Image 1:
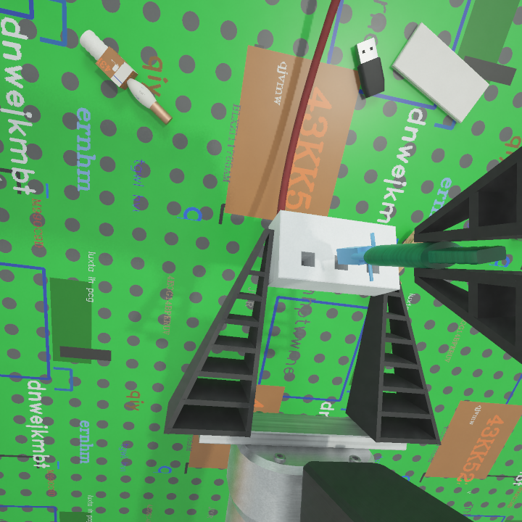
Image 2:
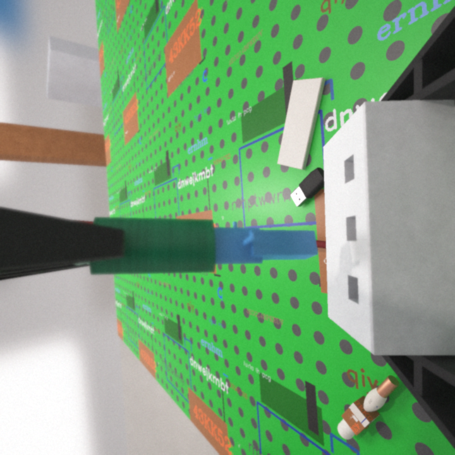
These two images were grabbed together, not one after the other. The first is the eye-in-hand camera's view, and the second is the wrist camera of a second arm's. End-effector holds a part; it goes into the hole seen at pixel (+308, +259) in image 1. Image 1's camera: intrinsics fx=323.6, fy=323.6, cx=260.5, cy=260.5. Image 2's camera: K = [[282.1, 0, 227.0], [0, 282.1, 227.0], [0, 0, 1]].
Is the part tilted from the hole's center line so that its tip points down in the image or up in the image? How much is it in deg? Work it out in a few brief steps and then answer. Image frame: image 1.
Tip at [343, 255]
50 mm back along its center line: [436, 255]
If it were straight, that would be at [434, 203]
The difference has a component of 49.3 px down in the image
At about 3.66 px/mm, that's 49.3 / 3.66 = 13.5 mm
Its tail end leans asin(13.5 / 50) = 16° that way, so its tip points up in the image
=> 16° up
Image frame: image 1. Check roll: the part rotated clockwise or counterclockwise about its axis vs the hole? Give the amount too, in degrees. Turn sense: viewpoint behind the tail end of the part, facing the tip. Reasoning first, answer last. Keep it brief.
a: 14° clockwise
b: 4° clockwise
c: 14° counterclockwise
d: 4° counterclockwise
Across its tip, its midline runs from [342, 247] to [344, 262]
Matched to the hole, that would run from [344, 247] to [342, 263]
So it's rolled about 14° counterclockwise
=> c
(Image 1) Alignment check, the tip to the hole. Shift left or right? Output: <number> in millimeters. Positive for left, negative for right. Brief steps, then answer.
Tip at [343, 255], hole at [308, 259]
Gap along the axis ≈ 10.5 mm
Pushed straight in, it lands at [332, 261]
Its miss has a component of 24.2 px right
Scale that way ≈ 2.15 px/mm
Offset = 24.2 / 2.15 = 11.3 mm
=> 11.3
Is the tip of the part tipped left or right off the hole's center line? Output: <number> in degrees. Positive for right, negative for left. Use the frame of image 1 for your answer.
0
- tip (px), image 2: [310, 245]
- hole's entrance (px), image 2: [353, 288]
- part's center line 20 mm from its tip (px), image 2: [236, 245]
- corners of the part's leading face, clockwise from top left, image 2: [303, 237], [314, 230], [318, 254], [306, 259]
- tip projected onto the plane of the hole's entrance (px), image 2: [351, 244]
